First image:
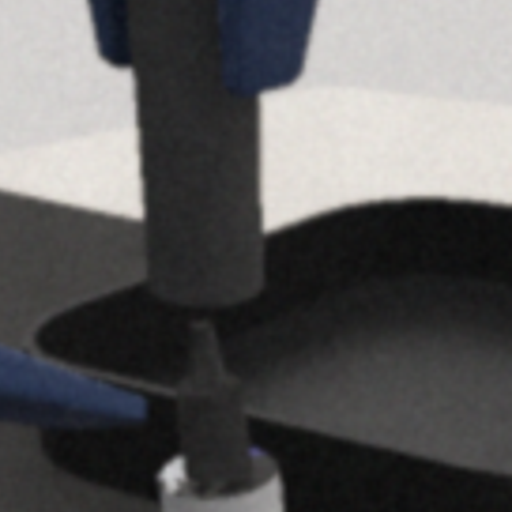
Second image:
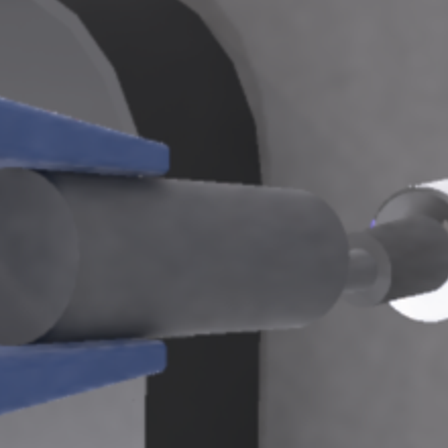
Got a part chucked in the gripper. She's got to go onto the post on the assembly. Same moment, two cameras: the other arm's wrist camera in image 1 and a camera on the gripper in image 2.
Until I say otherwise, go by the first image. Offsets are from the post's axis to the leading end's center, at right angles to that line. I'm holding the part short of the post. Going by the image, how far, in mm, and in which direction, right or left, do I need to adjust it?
1.3 mm, left
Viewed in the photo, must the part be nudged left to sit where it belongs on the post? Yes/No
Yes
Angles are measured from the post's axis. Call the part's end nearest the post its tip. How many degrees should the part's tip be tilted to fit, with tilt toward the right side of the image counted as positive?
4°
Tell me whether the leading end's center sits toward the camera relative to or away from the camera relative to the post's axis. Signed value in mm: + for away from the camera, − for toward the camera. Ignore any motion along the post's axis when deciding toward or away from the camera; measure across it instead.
-3.8
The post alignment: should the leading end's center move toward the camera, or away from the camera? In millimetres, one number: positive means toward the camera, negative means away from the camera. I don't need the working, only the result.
-3.8
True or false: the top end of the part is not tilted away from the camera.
True
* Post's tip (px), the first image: [200, 324]
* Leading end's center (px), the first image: [206, 283]
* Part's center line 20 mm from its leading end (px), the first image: [198, 119]
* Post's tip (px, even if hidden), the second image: [314, 281]
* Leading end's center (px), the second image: [291, 258]
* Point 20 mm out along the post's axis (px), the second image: [183, 315]
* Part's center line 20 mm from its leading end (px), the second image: [164, 257]
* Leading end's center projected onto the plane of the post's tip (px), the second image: [329, 249]
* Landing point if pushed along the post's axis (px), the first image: [212, 332]
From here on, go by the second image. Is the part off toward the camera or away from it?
toward
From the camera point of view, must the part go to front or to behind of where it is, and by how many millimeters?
To behind, 2.8 mm
